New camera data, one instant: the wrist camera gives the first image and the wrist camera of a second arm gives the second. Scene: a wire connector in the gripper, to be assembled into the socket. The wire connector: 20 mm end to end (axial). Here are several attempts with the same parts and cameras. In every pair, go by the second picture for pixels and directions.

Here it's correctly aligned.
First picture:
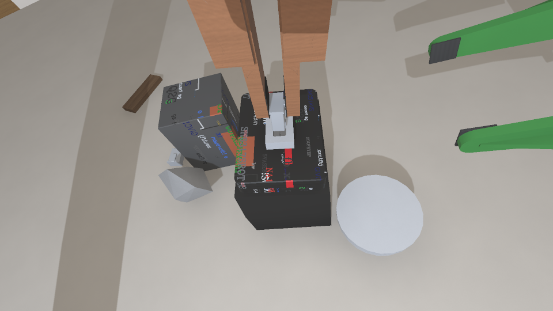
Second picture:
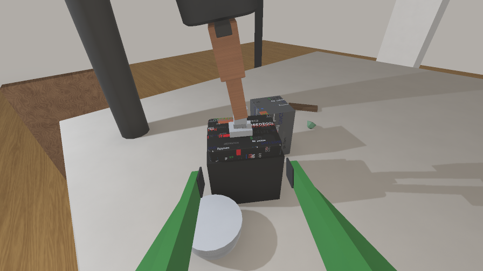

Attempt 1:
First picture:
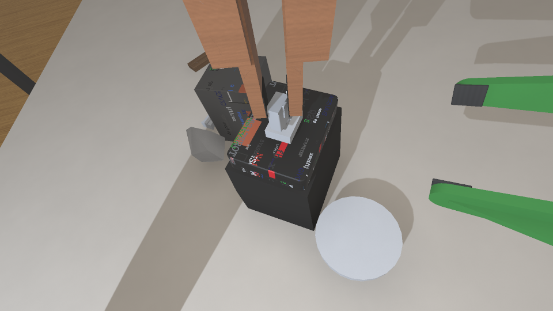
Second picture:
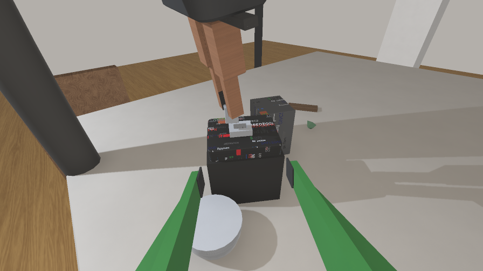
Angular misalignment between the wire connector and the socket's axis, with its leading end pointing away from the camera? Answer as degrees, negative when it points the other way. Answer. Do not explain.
-1.7
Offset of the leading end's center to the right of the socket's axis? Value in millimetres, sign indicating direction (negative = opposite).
-9.3
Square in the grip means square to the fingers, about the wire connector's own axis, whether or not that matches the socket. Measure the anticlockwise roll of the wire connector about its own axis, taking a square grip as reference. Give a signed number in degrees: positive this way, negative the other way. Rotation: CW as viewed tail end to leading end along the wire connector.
-25.2
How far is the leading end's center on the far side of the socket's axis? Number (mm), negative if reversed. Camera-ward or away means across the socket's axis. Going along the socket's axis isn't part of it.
-2.2
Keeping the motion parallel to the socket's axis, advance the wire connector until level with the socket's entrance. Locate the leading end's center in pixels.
[232, 127]

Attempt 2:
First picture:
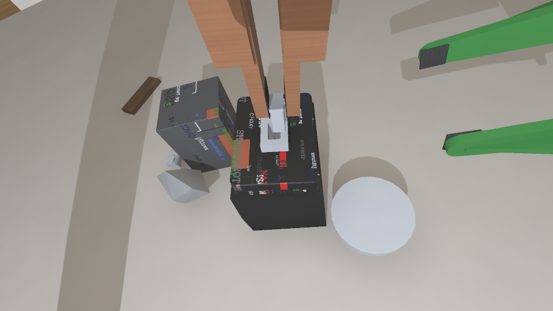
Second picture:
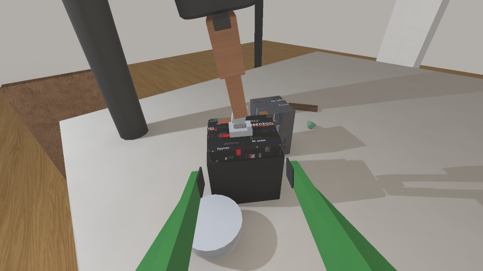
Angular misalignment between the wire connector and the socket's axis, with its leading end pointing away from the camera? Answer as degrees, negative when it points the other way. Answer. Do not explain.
-2.3
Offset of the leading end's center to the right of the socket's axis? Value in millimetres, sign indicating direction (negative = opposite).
-2.6
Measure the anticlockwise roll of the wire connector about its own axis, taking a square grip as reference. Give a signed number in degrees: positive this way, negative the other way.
-0.1
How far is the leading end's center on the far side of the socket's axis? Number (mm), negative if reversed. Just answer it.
-4.9
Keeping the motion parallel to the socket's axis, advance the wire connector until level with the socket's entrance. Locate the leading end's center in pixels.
[238, 128]

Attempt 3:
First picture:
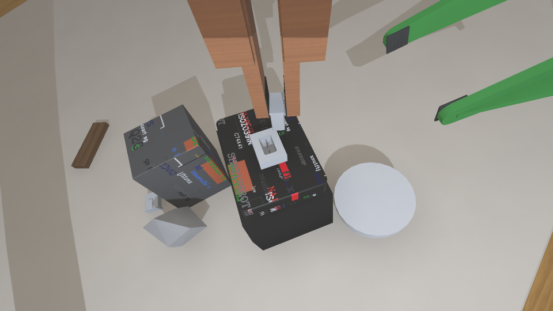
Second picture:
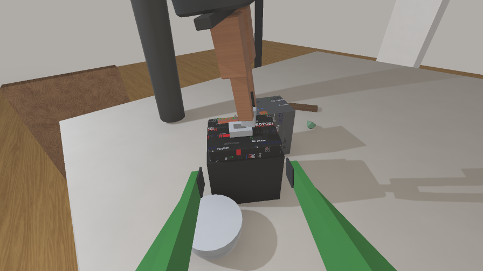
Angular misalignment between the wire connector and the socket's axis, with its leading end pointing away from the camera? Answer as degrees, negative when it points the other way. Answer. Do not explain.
-0.3
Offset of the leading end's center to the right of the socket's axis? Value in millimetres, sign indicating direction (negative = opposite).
9.8
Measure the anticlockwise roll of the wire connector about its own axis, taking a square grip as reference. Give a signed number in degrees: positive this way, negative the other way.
0.0
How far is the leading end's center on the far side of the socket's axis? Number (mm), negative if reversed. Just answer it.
-10.9
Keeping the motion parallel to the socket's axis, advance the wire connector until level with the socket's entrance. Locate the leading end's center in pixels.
[248, 131]

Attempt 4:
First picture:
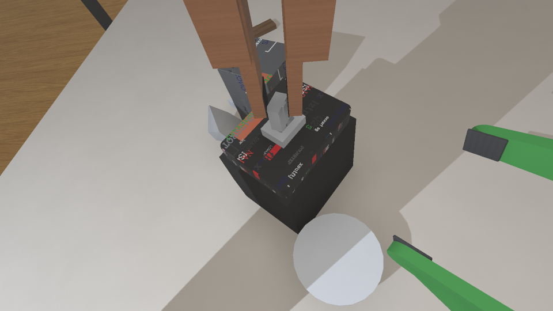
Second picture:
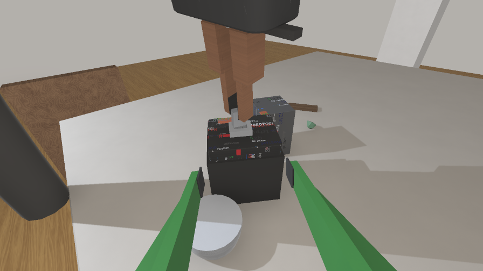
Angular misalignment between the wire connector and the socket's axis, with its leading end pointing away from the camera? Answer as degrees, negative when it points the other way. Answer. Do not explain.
-3.3
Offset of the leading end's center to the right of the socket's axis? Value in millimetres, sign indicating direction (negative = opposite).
-1.8
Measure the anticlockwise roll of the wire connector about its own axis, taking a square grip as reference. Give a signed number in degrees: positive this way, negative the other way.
-24.2
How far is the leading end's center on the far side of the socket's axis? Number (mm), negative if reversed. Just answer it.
-0.2
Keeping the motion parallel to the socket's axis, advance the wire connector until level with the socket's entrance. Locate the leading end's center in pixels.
[238, 126]

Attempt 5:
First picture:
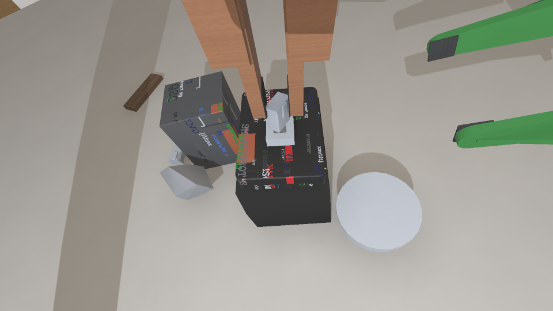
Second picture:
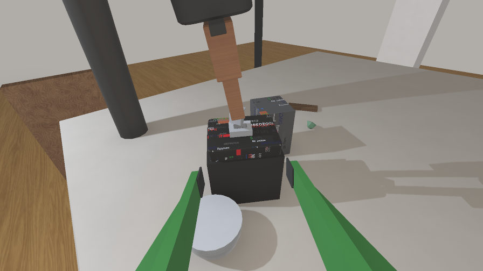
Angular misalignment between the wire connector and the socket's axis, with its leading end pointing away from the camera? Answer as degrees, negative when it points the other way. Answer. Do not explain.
-0.6
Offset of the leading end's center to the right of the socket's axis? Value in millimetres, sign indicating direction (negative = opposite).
-4.3
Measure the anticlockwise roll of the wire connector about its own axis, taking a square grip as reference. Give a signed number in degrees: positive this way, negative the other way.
-30.6
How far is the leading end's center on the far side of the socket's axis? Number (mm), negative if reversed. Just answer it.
-0.7
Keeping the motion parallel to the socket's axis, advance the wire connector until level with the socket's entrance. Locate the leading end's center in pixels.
[236, 126]
